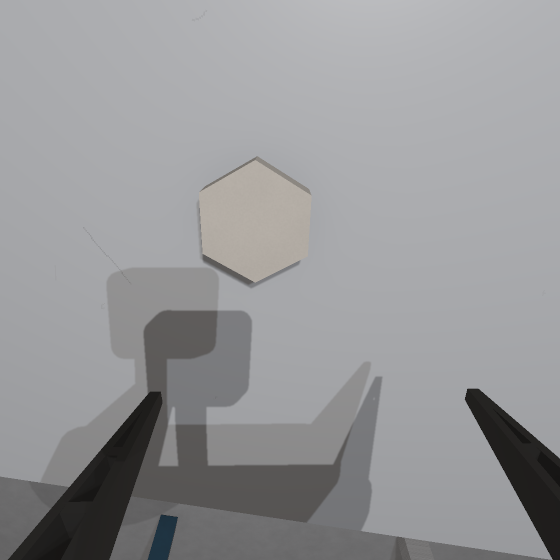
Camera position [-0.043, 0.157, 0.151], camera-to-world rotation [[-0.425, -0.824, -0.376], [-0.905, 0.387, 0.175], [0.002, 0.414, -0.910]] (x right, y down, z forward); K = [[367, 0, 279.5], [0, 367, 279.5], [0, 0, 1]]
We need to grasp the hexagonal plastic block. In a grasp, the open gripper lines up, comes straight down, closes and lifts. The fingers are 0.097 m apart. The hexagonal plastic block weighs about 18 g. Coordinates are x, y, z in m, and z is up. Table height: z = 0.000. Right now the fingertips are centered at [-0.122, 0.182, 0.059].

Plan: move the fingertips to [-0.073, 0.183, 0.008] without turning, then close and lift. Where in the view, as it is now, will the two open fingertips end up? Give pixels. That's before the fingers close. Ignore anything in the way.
[129, 221] and [374, 218]

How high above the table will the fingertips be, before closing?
0.008 m

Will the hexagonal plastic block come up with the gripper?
Yes.
